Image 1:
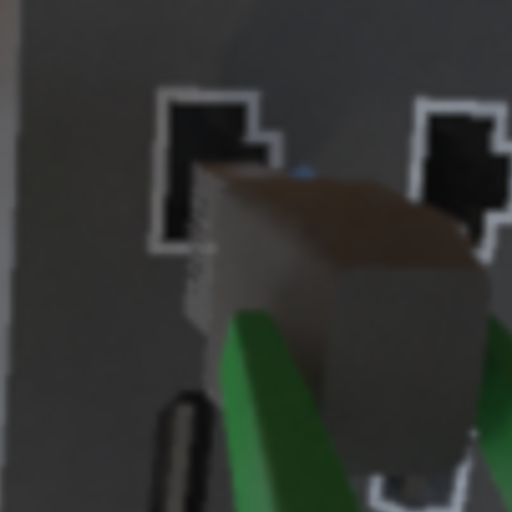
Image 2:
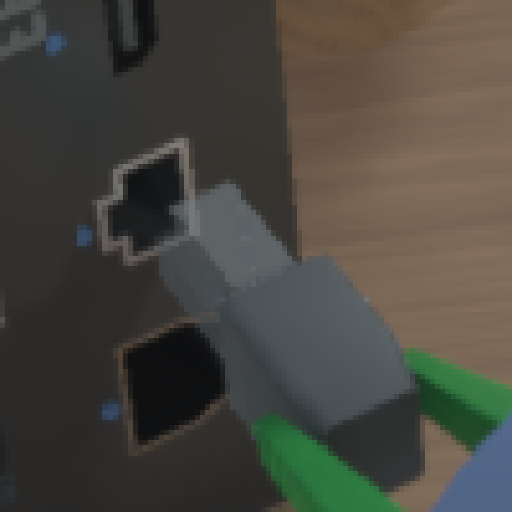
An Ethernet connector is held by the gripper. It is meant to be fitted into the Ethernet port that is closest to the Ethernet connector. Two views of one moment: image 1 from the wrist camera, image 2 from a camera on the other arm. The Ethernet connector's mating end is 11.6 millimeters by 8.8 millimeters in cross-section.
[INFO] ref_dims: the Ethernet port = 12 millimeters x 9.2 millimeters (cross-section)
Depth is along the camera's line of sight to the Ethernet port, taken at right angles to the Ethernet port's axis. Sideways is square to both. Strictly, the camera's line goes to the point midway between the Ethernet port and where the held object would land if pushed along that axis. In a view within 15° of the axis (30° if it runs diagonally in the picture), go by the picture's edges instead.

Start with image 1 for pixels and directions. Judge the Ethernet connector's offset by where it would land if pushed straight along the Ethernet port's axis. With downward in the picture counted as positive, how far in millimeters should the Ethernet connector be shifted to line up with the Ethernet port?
-3.4 mm
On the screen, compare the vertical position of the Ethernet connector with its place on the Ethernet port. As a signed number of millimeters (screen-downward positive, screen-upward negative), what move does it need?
-3.4 mm
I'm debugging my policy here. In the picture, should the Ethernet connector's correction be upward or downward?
Upward
